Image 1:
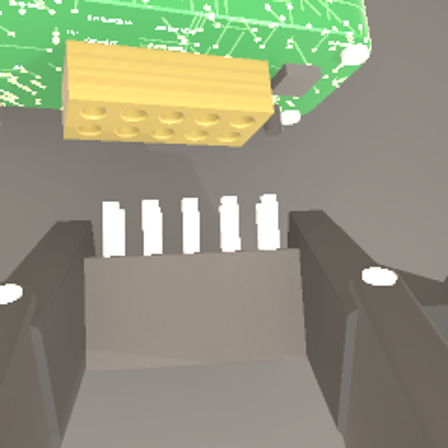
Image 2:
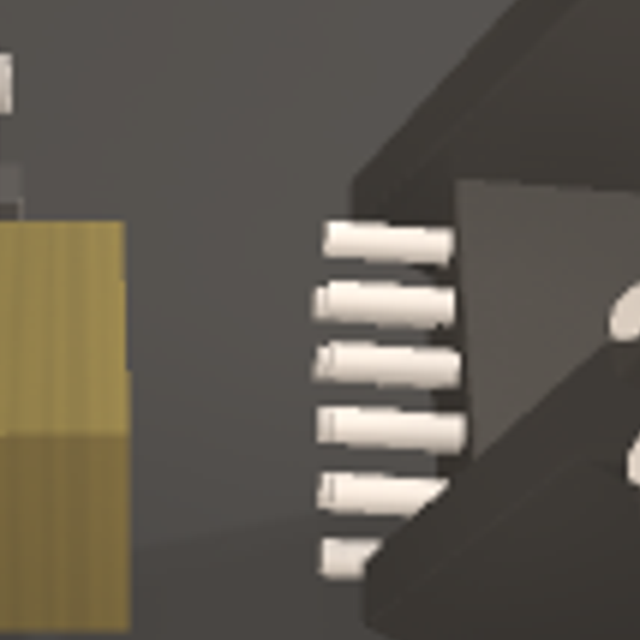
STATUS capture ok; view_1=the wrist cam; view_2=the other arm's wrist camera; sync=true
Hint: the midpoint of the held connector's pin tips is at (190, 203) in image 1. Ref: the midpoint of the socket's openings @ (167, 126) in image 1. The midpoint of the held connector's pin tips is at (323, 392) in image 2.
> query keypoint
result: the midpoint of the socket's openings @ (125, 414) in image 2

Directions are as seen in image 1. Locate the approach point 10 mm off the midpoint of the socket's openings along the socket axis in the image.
(171, 170)
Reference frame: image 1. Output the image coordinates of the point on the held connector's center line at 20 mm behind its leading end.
(194, 299)
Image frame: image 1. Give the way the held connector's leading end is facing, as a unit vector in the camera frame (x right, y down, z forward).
[-0.05, -0.99, 0.12]
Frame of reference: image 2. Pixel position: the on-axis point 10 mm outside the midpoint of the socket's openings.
(240, 414)
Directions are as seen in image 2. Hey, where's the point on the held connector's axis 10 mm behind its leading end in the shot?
(436, 401)
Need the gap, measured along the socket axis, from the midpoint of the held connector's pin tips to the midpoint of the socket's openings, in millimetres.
18
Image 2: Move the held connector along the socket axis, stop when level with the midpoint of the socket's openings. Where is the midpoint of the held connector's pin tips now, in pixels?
(124, 394)
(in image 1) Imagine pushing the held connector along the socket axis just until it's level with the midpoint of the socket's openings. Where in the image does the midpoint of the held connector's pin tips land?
(183, 126)
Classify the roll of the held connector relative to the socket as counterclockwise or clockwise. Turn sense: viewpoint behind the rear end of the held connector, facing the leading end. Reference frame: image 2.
counterclockwise
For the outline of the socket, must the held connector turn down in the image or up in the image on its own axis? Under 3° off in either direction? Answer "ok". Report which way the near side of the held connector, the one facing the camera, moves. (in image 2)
up
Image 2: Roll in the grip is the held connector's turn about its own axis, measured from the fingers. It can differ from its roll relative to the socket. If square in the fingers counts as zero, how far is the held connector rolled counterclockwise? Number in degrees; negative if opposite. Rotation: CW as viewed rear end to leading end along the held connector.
0.0
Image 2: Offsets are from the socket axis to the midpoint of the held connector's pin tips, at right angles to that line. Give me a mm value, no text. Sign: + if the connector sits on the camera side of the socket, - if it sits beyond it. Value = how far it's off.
-3
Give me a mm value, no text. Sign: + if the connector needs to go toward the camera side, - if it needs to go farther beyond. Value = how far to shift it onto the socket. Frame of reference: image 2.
3
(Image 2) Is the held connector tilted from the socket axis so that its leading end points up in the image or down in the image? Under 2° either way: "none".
up
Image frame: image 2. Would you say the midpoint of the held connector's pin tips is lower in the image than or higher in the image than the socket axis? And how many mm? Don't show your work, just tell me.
2 mm higher
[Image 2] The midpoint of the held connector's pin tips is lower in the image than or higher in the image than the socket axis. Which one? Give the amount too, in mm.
2 mm higher
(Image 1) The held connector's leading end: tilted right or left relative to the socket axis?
right
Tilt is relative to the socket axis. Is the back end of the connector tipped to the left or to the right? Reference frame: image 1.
left
